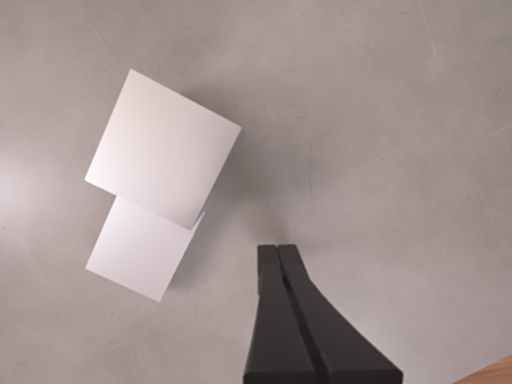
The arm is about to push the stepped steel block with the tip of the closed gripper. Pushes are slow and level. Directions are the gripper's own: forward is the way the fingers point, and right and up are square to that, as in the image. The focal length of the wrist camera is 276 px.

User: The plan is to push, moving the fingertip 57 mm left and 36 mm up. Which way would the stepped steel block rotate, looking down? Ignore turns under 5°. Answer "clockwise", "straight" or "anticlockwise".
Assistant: clockwise

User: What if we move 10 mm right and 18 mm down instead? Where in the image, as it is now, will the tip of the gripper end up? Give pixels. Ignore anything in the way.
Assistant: [297, 284]

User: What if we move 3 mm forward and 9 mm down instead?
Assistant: [276, 267]
